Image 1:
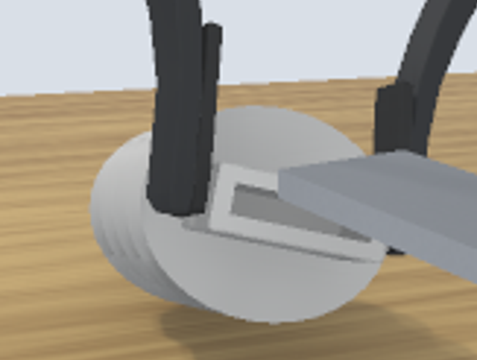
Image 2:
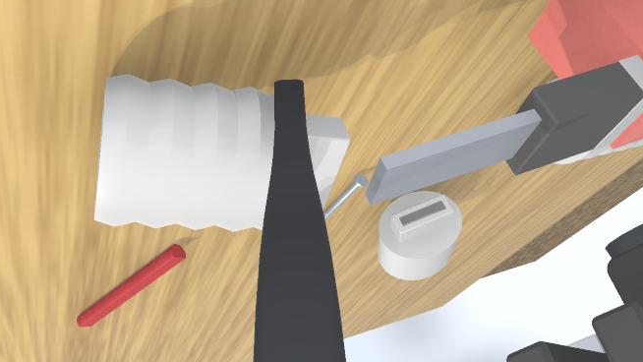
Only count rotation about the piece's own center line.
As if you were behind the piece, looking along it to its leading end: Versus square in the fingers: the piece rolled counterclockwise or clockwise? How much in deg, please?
Counterclockwise, 2°
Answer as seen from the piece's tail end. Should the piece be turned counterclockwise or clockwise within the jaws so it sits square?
Clockwise
